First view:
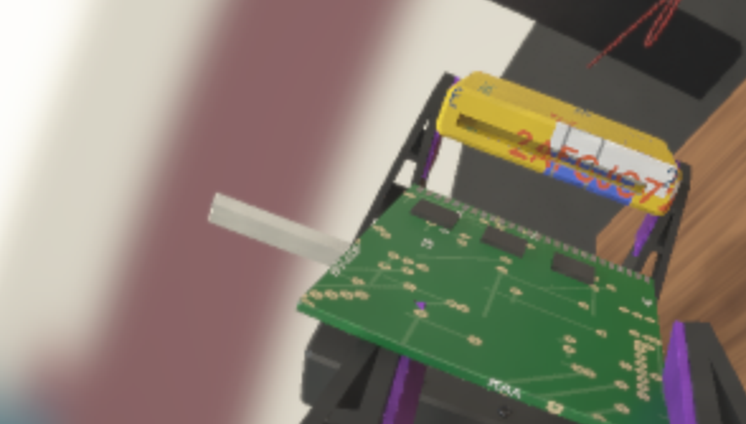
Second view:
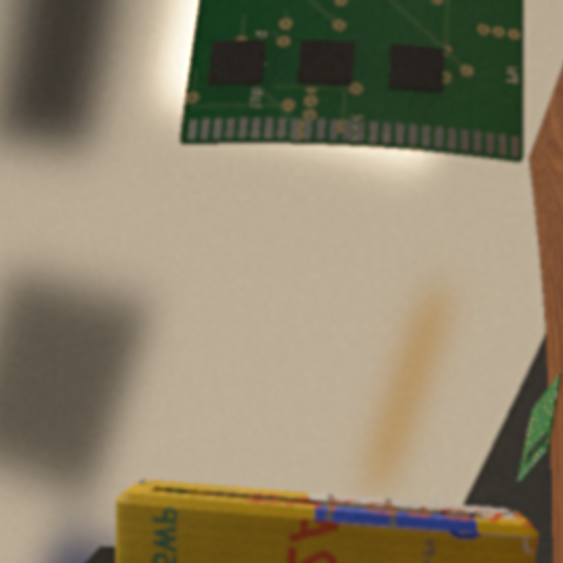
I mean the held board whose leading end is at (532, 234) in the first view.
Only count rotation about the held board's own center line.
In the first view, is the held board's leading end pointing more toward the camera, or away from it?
Away
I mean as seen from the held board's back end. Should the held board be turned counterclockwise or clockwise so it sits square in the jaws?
Counterclockwise
